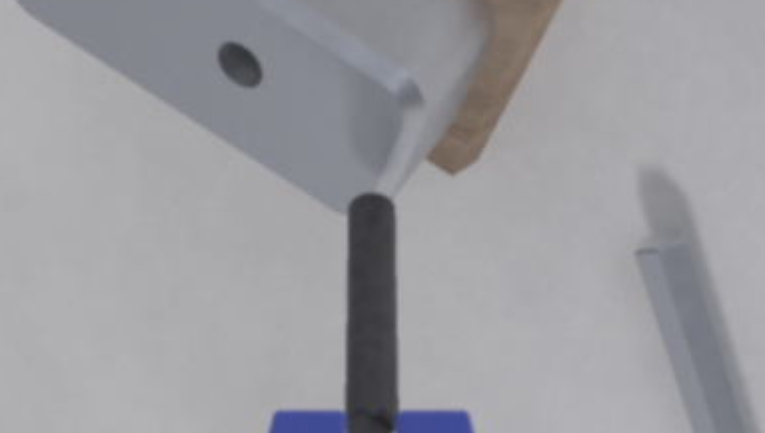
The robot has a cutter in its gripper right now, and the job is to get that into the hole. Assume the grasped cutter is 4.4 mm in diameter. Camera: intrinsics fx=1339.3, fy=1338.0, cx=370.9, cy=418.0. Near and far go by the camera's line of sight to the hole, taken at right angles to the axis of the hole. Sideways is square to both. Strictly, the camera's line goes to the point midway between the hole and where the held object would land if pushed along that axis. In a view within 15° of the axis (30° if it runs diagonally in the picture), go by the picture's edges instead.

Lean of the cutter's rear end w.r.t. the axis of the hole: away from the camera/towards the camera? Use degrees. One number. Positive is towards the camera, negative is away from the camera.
17.1
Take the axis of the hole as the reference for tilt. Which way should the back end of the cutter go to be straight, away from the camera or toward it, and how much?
Away from the camera, 17.1 degrees.
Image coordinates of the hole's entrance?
(239, 65)
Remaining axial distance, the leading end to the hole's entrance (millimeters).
3.6 mm
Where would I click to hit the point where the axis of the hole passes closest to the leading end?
(218, 88)
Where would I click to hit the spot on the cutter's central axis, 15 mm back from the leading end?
(371, 329)
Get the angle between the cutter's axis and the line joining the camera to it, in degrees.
42.7
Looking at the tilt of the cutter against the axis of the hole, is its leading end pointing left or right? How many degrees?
23.3° left
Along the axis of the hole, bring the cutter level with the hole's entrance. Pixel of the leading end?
(390, 182)
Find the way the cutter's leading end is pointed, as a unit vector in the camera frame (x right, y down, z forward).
[0.00, -0.78, 0.62]
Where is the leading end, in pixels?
(371, 207)
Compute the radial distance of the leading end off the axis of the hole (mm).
17.3
